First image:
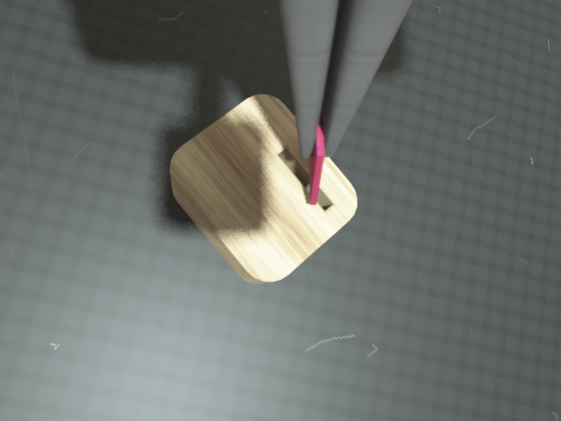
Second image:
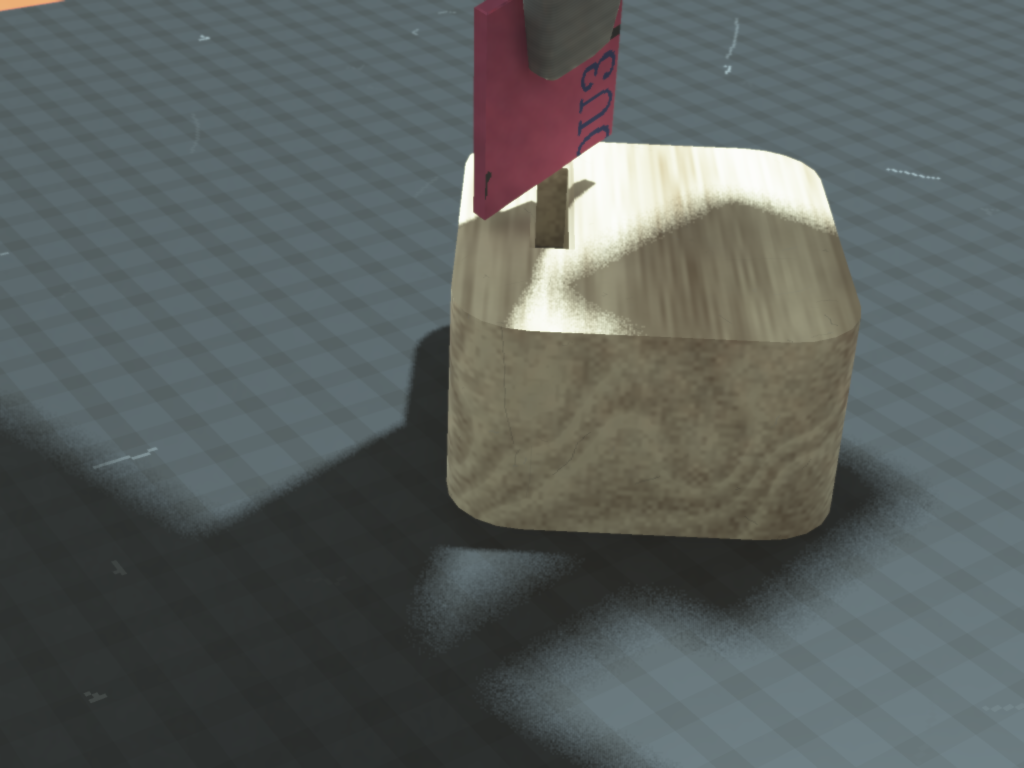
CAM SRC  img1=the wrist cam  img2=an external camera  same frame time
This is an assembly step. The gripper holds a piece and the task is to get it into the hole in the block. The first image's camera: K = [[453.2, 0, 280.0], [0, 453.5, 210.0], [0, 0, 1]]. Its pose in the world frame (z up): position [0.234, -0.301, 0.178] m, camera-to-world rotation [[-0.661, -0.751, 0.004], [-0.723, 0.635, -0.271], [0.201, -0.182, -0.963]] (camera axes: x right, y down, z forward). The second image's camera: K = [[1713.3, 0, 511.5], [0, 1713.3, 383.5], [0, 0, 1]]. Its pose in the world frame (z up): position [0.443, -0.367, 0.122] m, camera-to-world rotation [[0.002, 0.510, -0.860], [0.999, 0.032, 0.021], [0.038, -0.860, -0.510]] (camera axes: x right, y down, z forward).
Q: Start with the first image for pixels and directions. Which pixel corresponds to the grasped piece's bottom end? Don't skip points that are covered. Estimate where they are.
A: [312, 174]

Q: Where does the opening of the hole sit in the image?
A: [306, 178]

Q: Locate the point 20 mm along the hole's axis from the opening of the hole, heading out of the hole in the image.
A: [322, 162]

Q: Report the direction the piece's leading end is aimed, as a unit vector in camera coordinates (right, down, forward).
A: [0.00, 0.42, 0.91]

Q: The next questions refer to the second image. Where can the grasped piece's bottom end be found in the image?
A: [544, 173]

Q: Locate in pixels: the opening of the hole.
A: [552, 202]

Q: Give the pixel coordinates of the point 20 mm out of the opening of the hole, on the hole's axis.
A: [560, 56]

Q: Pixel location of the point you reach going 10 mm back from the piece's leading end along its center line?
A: [546, 113]

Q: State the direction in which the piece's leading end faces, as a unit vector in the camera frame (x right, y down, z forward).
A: [-0.02, 0.66, 0.75]

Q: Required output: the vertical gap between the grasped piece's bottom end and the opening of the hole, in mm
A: 4

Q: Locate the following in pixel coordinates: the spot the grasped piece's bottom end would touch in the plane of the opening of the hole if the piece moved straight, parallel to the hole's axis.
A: [542, 201]

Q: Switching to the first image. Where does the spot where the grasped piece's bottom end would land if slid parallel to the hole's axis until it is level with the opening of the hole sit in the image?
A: [309, 176]

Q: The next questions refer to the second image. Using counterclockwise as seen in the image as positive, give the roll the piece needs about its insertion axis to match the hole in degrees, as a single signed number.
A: 42

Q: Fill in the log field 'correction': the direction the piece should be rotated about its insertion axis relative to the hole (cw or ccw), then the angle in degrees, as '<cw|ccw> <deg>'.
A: ccw 42

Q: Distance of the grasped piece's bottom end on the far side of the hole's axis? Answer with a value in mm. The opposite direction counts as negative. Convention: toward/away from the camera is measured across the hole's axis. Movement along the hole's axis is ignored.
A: 0

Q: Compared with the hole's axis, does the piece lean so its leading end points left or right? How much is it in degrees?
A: 0°

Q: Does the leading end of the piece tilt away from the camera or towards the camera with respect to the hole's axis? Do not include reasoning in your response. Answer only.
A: away
